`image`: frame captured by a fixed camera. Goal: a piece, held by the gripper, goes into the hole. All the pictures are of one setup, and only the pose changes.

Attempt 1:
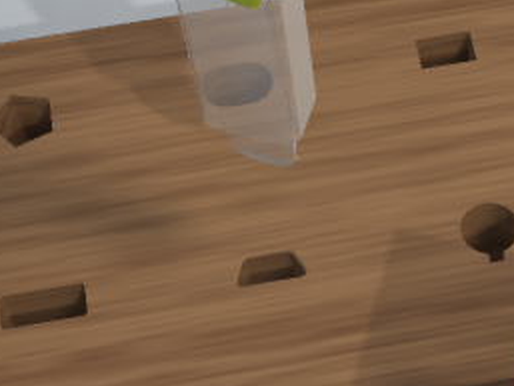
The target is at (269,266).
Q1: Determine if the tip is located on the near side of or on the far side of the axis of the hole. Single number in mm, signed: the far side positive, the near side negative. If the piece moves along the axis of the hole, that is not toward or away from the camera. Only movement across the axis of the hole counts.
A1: +1.4
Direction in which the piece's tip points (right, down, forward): [-0.01, 0.41, 0.91]

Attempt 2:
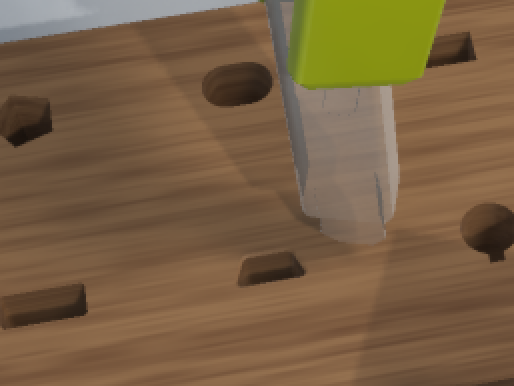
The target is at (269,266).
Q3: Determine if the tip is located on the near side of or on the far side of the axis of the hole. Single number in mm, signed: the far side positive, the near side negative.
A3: +0.2
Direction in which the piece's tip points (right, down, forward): [0.02, 0.46, 0.89]

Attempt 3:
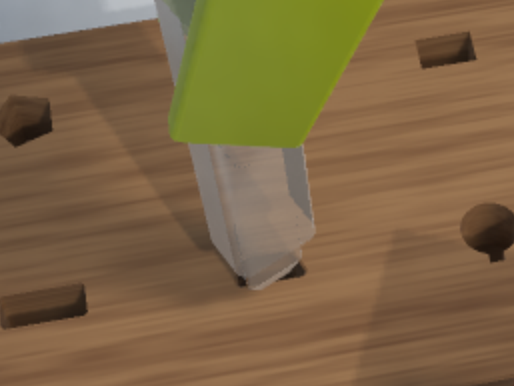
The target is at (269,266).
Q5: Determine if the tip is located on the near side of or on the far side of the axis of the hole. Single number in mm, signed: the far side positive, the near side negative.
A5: -2.0
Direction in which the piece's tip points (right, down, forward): [-0.01, 0.45, 0.90]

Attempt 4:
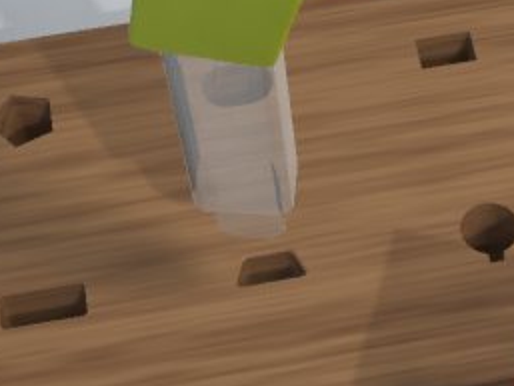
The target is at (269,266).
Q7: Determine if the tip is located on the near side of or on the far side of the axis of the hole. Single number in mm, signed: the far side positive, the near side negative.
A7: -4.5
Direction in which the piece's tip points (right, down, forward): [-0.02, 0.46, 0.89]

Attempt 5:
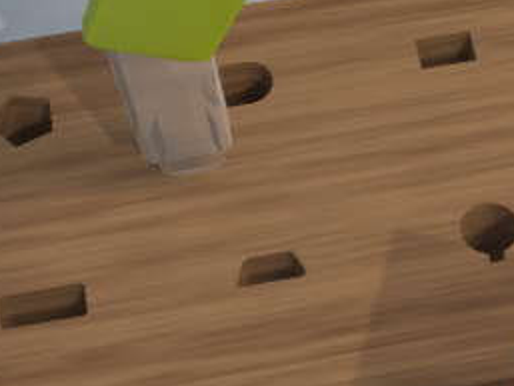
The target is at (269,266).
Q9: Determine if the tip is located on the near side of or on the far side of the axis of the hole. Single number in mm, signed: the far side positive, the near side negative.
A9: +17.7
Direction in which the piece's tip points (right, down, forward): [-0.01, 0.35, 0.94]

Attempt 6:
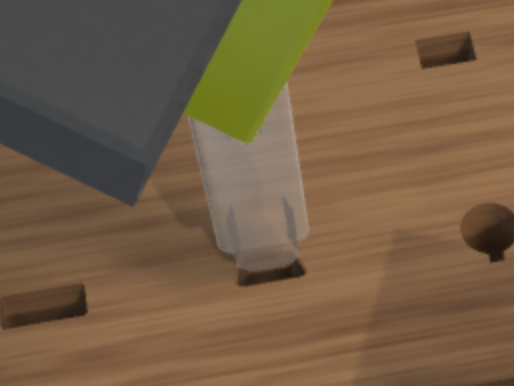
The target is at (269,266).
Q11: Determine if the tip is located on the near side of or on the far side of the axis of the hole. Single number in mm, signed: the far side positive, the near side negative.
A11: -0.1
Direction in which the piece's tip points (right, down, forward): [-0.01, 0.46, 0.89]

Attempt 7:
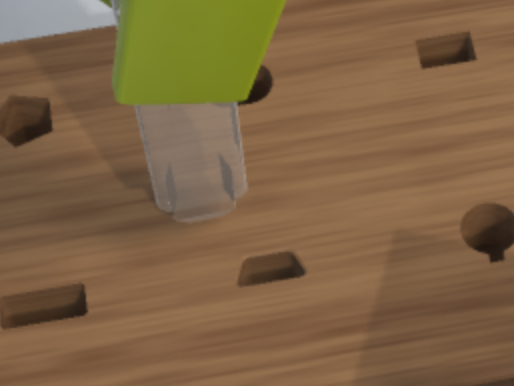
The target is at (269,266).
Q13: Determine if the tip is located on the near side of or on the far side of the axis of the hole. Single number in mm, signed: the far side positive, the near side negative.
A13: +9.6
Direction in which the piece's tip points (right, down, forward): [-0.06, 0.36, 0.93]

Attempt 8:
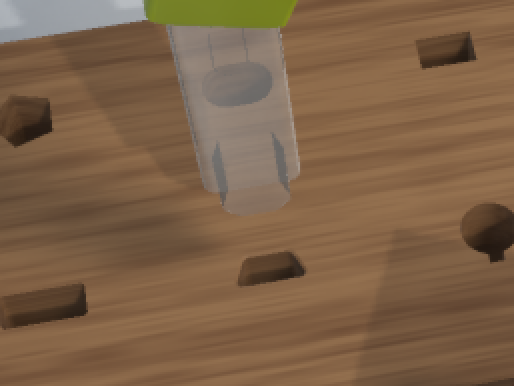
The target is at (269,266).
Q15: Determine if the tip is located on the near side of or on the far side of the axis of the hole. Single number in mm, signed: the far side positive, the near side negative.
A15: 0.0
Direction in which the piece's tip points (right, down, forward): [-0.01, 0.47, 0.89]
